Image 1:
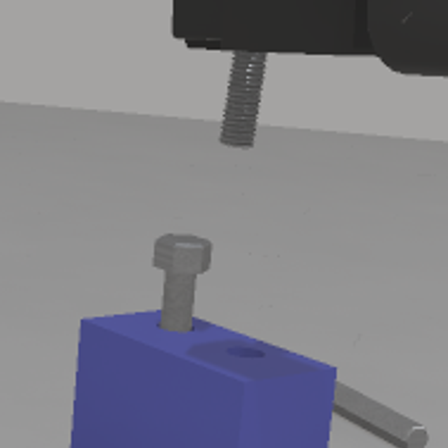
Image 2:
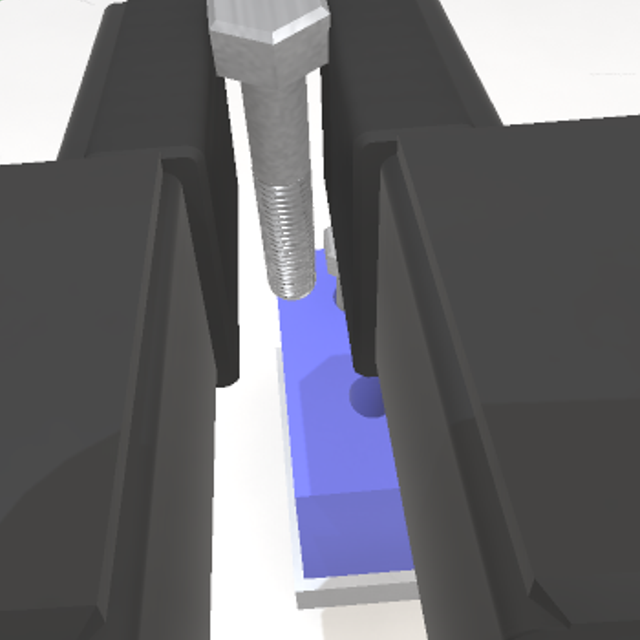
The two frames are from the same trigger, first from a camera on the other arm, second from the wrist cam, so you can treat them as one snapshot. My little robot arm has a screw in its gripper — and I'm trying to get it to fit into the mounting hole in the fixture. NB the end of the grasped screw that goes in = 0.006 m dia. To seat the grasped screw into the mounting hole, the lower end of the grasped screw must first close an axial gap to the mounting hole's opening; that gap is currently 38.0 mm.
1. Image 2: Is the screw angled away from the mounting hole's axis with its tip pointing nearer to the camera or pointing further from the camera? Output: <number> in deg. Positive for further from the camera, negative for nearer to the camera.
5

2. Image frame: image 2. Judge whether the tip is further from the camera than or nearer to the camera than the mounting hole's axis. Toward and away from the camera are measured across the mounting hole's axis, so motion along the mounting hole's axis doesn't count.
Nearer

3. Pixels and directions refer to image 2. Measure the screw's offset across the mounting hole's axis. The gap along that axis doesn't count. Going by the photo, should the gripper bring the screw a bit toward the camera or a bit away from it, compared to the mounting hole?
A bit away from the camera, 5.3 mm.

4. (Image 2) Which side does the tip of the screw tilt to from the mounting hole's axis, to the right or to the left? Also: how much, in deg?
0°
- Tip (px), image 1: (236, 144)
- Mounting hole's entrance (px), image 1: (245, 352)
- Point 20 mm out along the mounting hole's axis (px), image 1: (256, 241)
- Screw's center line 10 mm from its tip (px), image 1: (245, 85)
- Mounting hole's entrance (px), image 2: (371, 396)
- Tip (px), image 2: (292, 280)
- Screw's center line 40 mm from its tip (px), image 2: (267, 22)
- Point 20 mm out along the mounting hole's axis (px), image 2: (374, 326)
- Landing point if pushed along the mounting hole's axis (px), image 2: (304, 426)
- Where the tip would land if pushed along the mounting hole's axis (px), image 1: (214, 365)

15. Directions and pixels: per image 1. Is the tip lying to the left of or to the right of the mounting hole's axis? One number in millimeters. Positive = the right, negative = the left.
-5.2
